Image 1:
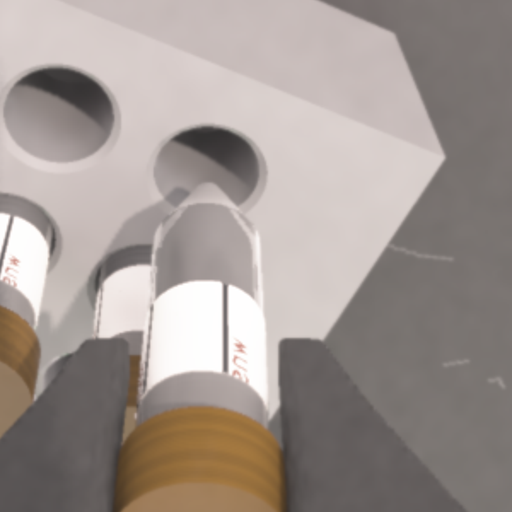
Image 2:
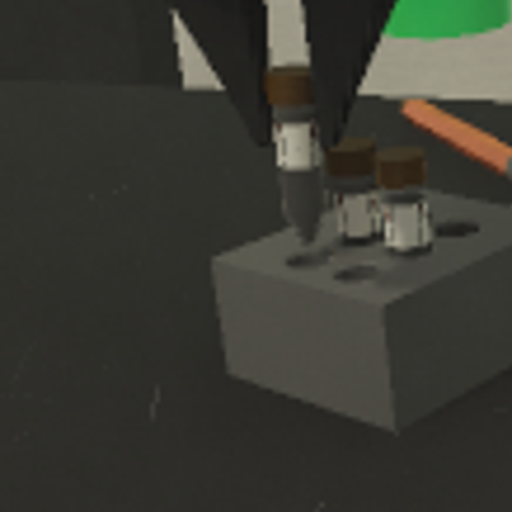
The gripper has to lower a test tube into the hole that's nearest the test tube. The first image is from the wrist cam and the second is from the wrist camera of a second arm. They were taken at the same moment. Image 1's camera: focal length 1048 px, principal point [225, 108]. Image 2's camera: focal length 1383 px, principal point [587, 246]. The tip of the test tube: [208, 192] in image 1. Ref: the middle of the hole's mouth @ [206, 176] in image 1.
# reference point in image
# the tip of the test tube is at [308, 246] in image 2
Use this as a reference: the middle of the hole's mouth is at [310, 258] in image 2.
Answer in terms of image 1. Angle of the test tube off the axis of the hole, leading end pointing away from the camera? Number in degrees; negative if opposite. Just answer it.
-0.1

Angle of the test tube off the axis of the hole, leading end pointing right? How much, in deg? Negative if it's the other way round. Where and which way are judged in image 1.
2.0

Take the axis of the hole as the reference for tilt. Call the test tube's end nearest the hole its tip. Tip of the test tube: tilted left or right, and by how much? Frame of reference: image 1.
Right by 2.0°
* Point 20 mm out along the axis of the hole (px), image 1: [211, 299]
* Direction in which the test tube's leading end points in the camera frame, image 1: [0.00, -0.49, 0.87]
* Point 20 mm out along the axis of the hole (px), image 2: [299, 178]
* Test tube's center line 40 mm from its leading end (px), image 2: [292, 80]
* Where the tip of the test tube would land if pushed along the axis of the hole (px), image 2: [310, 258]
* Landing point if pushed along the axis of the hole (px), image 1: [207, 176]

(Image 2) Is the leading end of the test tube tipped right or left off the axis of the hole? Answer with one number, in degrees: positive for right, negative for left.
-1.9

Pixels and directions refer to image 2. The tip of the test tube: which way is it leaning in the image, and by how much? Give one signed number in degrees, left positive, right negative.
1.9°
